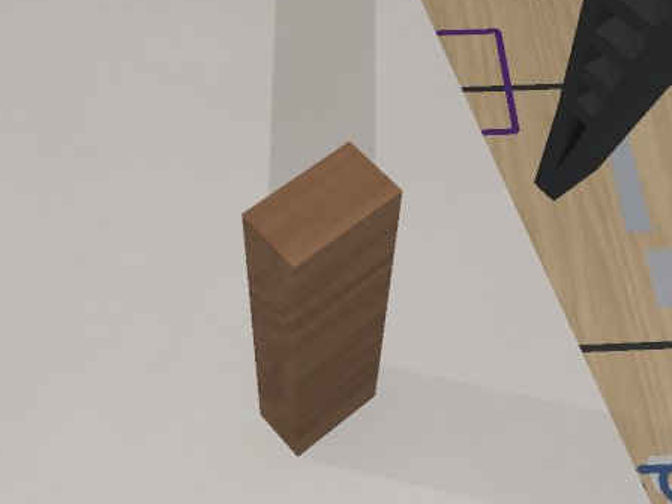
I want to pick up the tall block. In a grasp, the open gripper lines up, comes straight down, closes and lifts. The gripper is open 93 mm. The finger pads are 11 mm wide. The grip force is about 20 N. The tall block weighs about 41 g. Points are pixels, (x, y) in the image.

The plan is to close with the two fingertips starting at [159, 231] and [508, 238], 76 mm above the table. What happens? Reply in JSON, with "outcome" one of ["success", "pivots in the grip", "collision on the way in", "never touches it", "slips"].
{"outcome": "slips"}
